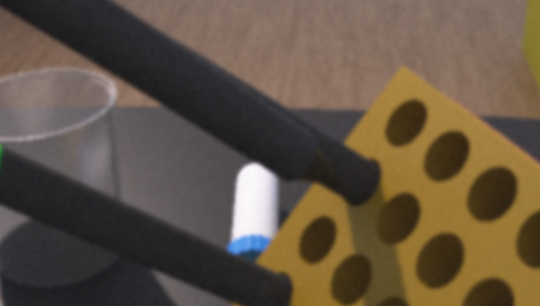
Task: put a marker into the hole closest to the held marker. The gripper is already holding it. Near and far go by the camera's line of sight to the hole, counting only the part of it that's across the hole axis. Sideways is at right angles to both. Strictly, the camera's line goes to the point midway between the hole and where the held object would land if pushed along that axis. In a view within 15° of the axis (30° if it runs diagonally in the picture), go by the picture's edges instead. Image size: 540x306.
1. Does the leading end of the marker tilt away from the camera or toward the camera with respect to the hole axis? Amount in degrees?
0°

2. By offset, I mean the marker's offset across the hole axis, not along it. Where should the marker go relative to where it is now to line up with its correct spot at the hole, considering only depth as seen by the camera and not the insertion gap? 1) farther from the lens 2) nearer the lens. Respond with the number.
2

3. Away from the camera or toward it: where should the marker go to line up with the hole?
Toward it

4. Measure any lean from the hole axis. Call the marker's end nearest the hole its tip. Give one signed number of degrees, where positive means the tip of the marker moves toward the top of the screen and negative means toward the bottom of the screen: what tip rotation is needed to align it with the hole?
3

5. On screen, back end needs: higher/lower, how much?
Lower, 3°
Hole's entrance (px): (398, 218)
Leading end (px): (340, 186)
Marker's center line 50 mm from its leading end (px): (196, 91)
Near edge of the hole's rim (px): (415, 228)
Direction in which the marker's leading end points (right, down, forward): [0.66, 0.35, 0.67]
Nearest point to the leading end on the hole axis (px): (347, 188)
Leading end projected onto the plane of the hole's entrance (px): (391, 216)
